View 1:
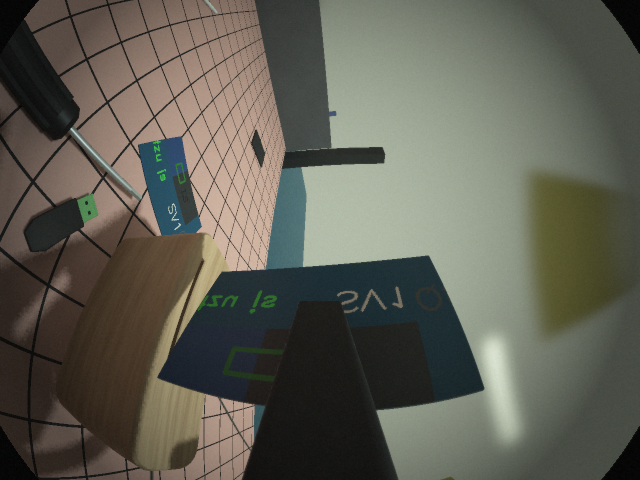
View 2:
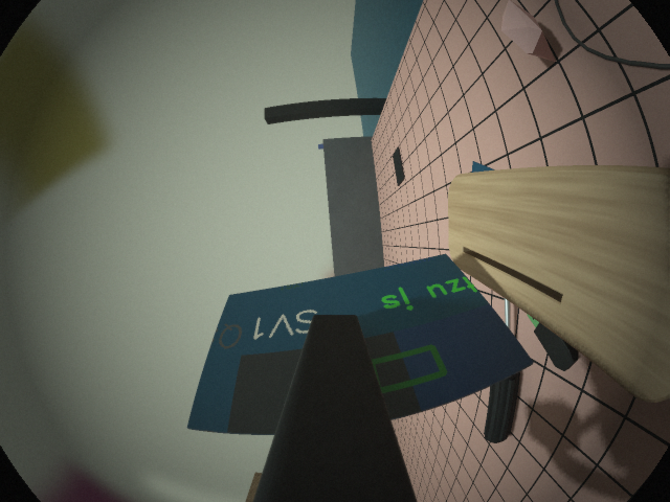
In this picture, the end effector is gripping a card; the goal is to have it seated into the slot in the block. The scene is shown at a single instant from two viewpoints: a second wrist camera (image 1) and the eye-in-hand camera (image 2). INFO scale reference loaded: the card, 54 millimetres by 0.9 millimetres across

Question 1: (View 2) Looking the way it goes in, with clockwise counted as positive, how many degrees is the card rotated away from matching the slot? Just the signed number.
+16
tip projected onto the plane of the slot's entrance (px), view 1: (171, 314)
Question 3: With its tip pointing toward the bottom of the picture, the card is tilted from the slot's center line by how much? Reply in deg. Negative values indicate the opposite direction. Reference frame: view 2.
-6
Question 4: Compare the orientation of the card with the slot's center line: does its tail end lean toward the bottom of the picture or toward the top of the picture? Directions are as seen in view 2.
down
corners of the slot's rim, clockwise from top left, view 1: (203, 258), (205, 261), (168, 373), (164, 371)
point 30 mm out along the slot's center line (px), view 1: (249, 315)
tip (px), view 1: (192, 316)
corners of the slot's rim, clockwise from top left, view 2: (462, 246), (561, 294), (559, 302), (462, 251)
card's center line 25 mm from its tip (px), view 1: (252, 320)
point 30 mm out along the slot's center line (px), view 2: (422, 278)
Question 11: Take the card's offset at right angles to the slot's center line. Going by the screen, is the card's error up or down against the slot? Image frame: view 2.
The error is down on the screen.
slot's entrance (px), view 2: (501, 267)
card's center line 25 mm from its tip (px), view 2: (410, 318)
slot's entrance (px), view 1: (184, 310)
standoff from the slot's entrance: 1.05 cm
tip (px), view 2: (483, 297)
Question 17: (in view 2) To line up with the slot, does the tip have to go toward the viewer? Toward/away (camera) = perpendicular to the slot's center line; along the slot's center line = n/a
no
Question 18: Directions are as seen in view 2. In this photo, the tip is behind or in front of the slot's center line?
in front
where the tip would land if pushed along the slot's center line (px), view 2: (508, 292)
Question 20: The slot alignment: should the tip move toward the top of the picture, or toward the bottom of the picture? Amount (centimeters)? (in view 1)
0.22 cm up
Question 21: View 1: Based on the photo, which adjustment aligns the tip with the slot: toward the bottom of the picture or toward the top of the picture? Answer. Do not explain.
up
